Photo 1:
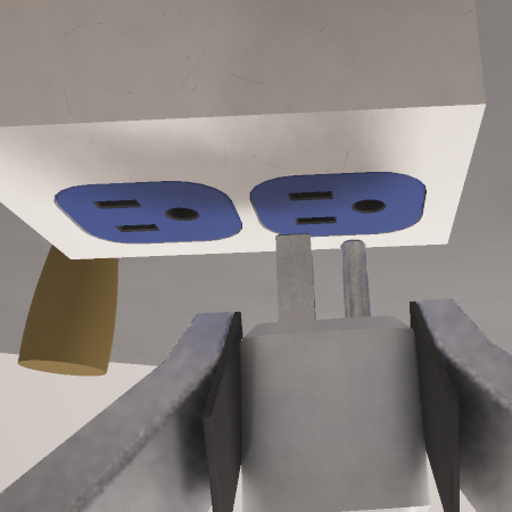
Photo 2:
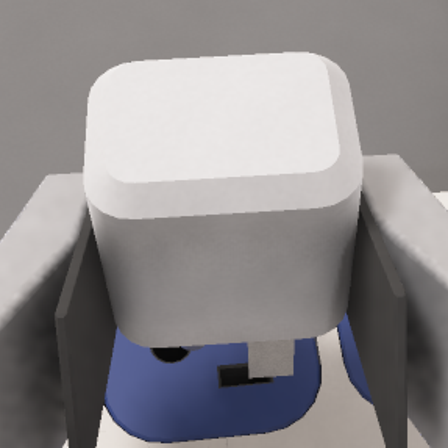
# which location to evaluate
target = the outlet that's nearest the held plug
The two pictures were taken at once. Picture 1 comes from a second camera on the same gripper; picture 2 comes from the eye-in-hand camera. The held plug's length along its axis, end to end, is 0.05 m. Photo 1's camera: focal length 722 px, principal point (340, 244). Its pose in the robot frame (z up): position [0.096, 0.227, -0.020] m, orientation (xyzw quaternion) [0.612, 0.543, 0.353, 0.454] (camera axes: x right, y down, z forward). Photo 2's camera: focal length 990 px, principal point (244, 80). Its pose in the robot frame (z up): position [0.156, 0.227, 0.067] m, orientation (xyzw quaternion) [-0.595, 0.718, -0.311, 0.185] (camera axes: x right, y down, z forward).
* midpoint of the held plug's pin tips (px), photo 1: (321, 244)
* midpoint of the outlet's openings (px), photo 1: (339, 207)
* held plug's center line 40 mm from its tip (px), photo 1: (334, 463)
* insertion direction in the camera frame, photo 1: [-0.03, -0.94, 0.34]
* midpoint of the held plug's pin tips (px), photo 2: (232, 334)
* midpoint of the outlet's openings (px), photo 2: (208, 339)
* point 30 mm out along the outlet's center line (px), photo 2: (206, 235)
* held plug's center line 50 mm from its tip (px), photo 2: (220, 115)
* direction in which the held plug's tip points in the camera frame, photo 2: [0.02, 0.67, 0.74]
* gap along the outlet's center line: 9.2 mm
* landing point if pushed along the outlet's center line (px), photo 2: (232, 363)
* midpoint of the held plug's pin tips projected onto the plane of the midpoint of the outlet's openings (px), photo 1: (321, 199)
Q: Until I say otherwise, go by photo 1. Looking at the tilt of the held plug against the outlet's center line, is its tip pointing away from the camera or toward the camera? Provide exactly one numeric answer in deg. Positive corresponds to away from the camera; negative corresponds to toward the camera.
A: -1
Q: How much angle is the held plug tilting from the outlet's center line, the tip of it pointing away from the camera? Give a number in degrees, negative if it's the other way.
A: -1
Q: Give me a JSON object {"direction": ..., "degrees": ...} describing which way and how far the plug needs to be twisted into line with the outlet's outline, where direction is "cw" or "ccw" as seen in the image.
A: {"direction": "ccw", "degrees": 3}
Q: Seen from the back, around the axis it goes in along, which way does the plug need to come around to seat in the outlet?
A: Counterclockwise
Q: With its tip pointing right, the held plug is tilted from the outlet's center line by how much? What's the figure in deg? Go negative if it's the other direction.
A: -2
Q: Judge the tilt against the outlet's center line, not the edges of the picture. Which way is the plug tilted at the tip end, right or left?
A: Left
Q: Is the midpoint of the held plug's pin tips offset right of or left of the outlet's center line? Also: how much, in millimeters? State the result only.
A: left, 3.6 mm
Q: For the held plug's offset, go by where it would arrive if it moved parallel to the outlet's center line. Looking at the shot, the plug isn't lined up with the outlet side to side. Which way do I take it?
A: Right
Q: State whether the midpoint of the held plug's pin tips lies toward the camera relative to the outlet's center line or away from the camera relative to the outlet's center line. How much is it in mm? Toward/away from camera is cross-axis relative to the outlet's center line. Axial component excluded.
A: toward, 4.2 mm
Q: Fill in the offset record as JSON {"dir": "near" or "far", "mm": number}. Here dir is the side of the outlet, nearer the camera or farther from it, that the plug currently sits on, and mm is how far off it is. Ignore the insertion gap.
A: {"dir": "near", "mm": 4.2}
